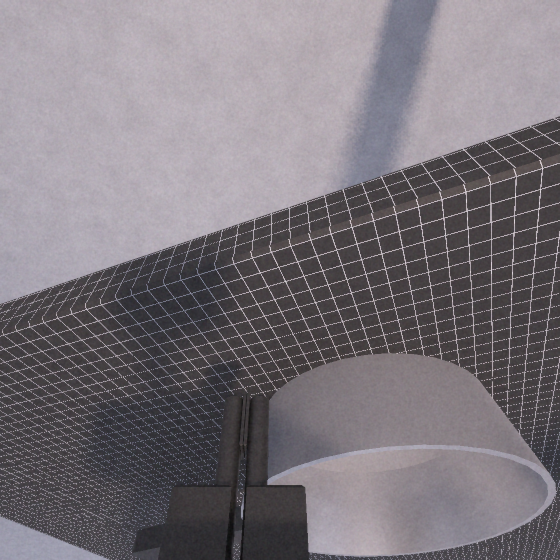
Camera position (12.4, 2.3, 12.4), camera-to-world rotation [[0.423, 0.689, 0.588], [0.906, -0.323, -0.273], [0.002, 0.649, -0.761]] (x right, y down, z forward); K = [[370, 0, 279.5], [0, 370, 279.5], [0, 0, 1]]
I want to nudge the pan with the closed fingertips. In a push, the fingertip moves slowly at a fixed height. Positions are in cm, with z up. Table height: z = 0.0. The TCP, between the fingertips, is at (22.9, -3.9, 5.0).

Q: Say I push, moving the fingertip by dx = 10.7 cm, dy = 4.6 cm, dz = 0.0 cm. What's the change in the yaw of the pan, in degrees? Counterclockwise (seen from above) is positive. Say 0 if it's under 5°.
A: -27
